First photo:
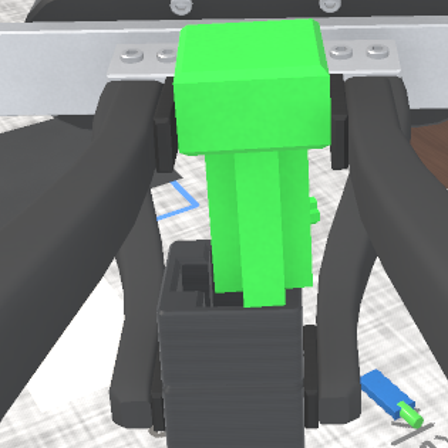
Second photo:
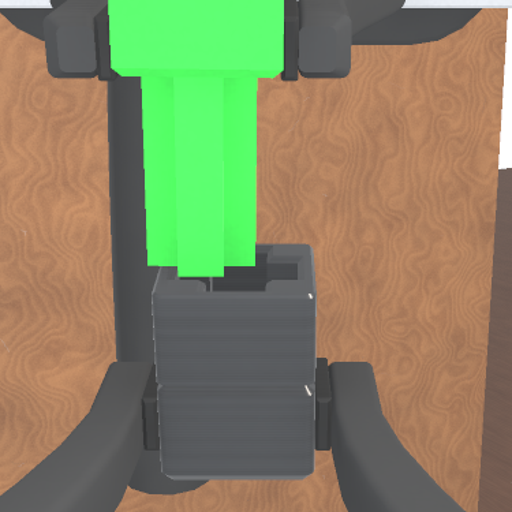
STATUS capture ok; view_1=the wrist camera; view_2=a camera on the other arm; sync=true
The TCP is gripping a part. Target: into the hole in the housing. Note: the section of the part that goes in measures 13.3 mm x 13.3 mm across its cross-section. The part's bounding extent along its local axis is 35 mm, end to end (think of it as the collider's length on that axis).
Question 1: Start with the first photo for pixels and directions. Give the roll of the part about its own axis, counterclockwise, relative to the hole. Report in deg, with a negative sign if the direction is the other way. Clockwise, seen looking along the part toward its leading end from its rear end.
3
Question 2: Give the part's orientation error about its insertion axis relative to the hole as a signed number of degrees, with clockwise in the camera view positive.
-3°
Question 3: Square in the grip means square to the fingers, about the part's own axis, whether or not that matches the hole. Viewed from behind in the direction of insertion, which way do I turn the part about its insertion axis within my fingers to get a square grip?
Clockwise
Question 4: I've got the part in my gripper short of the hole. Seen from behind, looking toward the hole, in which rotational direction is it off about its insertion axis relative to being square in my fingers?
Counter-clockwise
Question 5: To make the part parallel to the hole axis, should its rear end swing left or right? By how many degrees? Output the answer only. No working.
1° right
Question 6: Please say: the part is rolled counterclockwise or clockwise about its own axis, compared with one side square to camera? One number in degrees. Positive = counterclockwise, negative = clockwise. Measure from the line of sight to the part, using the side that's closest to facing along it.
-1
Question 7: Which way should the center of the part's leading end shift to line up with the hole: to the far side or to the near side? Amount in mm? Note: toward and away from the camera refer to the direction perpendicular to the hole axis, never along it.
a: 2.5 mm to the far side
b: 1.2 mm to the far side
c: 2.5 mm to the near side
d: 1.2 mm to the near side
a
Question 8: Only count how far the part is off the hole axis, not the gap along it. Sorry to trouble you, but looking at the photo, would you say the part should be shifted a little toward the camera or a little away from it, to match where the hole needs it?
away
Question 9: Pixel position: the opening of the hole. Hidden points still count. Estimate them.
[232, 272]
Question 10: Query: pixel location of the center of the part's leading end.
[263, 278]
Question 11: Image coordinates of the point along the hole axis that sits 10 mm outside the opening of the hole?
[229, 209]
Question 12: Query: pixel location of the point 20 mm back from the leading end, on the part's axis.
[256, 149]
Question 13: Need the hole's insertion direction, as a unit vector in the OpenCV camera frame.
[0.01, 0.93, 0.37]
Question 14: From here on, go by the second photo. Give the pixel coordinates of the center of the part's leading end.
[202, 259]
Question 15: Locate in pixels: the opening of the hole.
[236, 267]
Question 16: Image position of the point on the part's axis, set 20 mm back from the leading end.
[200, 97]
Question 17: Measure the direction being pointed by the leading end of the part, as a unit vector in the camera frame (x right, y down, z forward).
[-0.02, 0.91, 0.41]
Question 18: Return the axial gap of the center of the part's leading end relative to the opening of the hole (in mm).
0.3
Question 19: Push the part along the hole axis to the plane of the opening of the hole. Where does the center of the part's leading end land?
[202, 261]
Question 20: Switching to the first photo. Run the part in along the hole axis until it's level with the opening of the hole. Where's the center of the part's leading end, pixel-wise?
[263, 280]
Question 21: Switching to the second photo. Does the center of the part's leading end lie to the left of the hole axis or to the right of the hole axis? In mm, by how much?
4.3 mm left
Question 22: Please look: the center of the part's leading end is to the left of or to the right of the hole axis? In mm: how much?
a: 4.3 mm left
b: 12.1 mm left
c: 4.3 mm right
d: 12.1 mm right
a
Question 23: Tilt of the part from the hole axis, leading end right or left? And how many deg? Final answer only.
1° left
